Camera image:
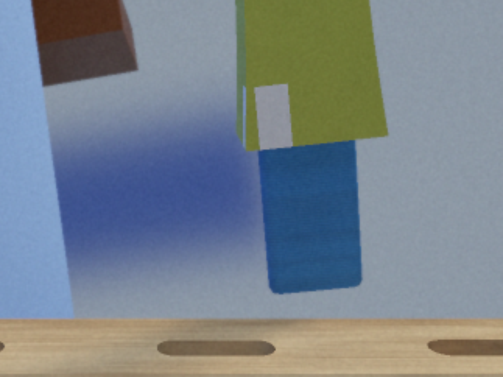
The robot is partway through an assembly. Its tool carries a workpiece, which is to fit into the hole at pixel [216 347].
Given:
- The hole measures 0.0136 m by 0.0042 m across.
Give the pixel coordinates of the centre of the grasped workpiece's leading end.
(315, 286)
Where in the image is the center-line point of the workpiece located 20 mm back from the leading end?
(306, 141)
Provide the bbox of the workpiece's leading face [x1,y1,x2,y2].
[270, 279, 362, 294]
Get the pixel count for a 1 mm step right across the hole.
8.7
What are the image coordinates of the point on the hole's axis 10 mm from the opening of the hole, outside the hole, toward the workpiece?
(217, 265)
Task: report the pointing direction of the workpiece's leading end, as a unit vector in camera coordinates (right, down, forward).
[0.11, 0.96, 0.24]
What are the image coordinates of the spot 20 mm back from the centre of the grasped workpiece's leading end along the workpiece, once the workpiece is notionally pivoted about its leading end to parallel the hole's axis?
(323, 140)
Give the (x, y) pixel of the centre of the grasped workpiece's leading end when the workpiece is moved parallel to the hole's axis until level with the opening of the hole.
(314, 299)
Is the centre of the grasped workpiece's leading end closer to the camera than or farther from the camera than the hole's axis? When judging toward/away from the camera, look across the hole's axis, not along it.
farther
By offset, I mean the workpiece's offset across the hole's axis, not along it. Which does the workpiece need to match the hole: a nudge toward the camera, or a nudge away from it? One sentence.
It needs a nudge toward the camera.
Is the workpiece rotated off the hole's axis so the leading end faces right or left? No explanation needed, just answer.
right
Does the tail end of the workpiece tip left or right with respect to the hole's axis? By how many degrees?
6.4° left
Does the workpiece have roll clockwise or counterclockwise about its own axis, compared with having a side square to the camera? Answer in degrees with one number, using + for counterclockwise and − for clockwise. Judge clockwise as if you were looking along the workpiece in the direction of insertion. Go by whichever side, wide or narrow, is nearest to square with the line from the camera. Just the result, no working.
9.0
